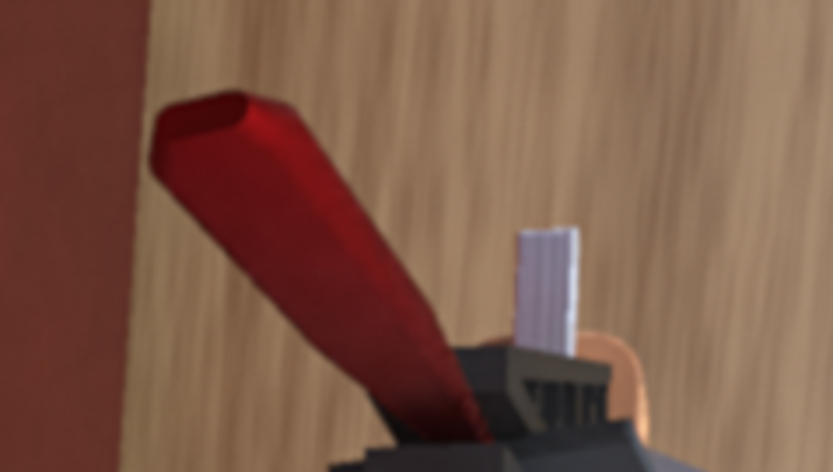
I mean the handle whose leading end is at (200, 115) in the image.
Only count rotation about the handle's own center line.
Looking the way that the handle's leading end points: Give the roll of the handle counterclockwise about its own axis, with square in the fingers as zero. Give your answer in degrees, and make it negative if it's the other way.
-7

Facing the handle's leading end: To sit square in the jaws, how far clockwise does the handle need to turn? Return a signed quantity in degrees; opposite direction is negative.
+7
